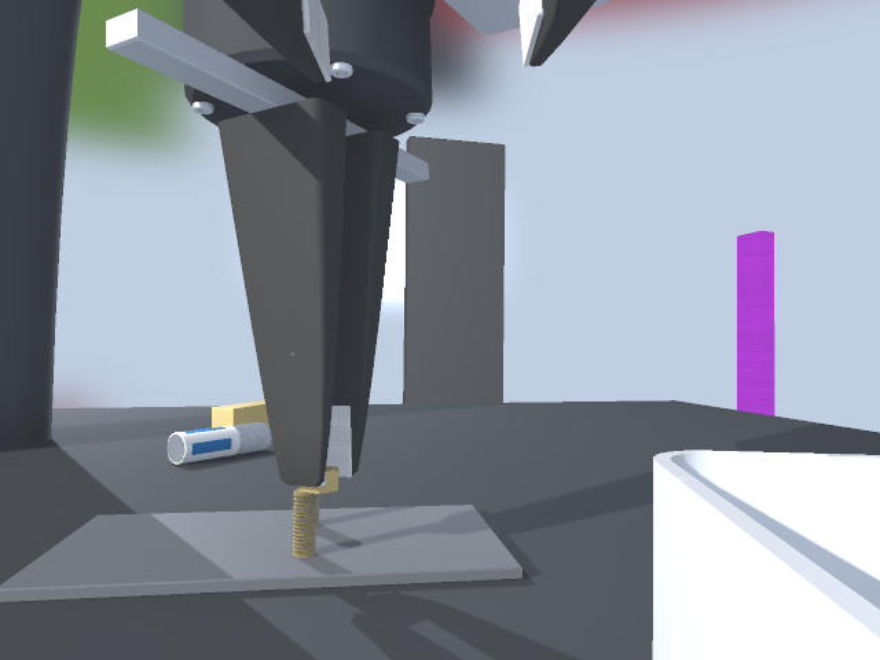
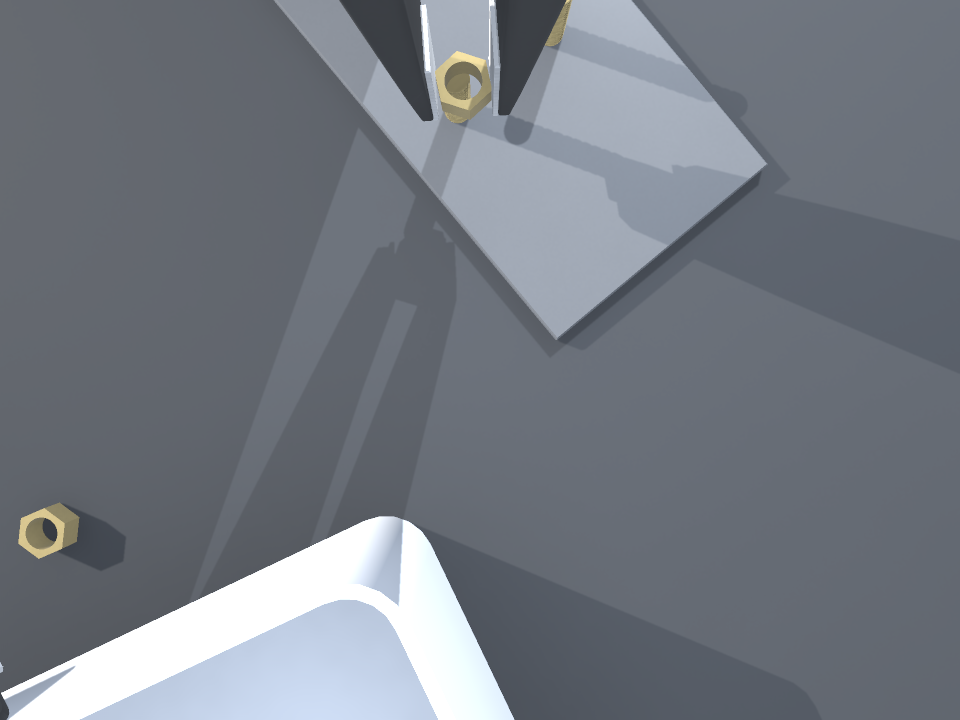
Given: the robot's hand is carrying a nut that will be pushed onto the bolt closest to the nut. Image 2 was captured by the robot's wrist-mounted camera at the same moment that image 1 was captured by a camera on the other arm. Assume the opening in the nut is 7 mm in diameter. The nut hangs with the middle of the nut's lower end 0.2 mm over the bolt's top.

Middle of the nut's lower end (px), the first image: (318, 489)
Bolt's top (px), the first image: (305, 490)
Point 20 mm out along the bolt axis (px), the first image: (306, 410)
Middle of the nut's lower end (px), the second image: (464, 92)
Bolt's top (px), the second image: (454, 78)
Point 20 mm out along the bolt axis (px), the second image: (448, 22)
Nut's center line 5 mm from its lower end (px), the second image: (463, 81)
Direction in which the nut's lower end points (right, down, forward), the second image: [0.00, -0.02, 1.00]
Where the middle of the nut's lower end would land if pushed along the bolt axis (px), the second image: (464, 92)
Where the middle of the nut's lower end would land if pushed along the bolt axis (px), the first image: (318, 490)
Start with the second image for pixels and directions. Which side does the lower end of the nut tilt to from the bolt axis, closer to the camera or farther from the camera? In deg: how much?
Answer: Farther, 1 deg
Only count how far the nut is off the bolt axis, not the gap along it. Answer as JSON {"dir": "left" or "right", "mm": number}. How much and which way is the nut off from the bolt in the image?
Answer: {"dir": "right", "mm": 2}
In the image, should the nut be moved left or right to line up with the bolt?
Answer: Left
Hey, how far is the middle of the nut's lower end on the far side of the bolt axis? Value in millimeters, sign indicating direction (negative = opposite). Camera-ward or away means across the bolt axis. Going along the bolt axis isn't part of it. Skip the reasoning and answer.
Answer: -3
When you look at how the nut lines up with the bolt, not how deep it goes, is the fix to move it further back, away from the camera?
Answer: Yes
